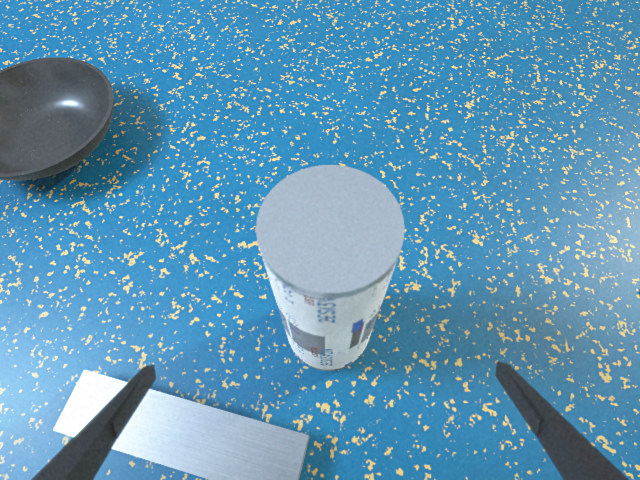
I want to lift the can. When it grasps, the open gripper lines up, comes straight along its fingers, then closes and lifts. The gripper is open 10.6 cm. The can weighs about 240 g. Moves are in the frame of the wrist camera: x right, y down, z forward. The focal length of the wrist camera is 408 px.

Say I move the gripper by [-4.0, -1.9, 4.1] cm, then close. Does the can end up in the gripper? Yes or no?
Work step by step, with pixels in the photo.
Open fingertips: [99, 292] and [356, 290]
Their height above the table: 10.2 cm
Way in: a finger hits the can at [360, 303].
Answer: No

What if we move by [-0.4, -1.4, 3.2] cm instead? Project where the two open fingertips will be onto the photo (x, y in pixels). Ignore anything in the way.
[177, 308] and [448, 305]

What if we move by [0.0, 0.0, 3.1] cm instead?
[187, 345] and [461, 343]

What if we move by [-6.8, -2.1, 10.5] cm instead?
[111, 276] and [296, 274]

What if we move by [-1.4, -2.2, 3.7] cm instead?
[159, 287] and [421, 285]

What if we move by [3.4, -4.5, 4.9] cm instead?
[278, 229] and [525, 227]

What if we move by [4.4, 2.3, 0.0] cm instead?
[296, 443] and [637, 441]

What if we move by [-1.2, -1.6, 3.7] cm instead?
[164, 302] and [426, 300]
